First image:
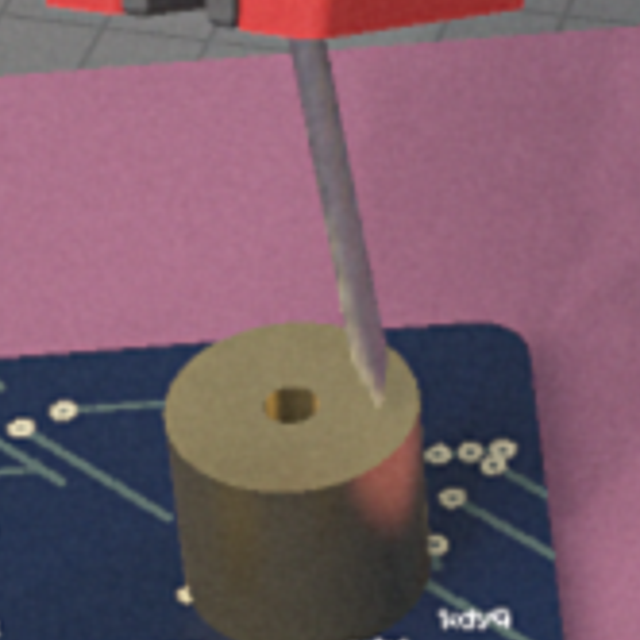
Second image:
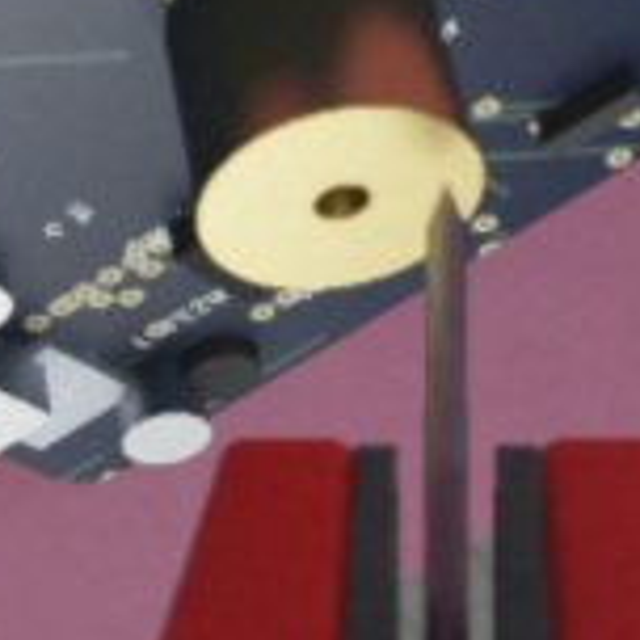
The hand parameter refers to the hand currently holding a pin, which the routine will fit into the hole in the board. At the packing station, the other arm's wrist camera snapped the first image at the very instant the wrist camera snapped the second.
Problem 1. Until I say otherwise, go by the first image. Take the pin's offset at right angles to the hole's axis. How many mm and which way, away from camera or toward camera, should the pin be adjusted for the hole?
2 mm away from the camera.
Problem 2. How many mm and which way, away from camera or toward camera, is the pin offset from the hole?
2 mm toward the camera.
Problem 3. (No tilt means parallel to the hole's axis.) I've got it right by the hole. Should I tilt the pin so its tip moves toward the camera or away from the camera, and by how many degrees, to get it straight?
Tip away from the camera, 13°
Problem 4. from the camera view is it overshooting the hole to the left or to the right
to the right
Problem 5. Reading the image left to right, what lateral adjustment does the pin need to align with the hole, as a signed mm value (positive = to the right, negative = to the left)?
-6 mm
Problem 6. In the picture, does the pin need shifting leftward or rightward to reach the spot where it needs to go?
It needs shifting leftward.
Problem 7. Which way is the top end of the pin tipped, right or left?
It's tipped left.
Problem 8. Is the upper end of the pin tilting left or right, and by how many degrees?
Left, 5 degrees
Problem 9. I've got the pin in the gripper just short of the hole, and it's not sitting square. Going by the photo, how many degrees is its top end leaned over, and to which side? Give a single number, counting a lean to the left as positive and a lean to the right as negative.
5°
